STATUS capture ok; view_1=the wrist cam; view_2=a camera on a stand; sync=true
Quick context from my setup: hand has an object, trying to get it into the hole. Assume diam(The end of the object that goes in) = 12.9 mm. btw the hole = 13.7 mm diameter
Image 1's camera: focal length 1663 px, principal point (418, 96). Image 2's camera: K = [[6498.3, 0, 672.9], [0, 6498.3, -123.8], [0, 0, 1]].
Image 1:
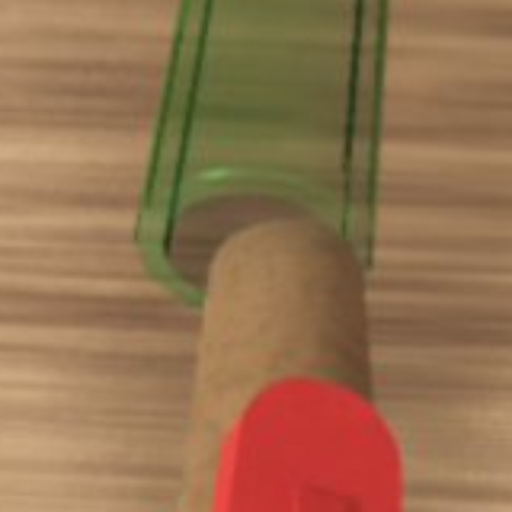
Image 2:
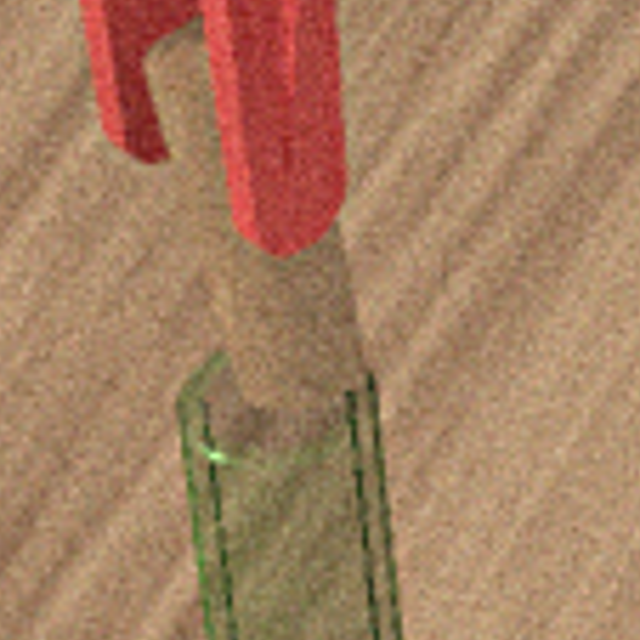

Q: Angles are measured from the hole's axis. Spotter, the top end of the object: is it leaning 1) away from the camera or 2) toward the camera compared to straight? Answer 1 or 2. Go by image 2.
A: 1
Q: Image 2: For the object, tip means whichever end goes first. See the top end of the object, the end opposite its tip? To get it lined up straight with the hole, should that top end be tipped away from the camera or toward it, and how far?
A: Toward the camera, 9 degrees.
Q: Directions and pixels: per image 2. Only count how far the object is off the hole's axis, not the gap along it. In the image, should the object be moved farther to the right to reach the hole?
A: No
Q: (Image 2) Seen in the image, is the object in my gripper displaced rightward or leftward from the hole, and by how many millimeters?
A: Rightward, 3 mm
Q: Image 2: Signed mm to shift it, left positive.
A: 3 mm
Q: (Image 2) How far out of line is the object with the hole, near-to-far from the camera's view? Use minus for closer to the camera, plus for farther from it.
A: +1 mm
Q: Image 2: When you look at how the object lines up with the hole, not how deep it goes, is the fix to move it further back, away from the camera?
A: No
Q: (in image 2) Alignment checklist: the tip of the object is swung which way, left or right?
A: right
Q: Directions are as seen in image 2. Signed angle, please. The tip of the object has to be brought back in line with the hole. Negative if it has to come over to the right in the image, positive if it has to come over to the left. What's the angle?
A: 7°
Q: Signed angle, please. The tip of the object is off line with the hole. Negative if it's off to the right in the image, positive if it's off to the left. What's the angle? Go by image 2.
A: -7°
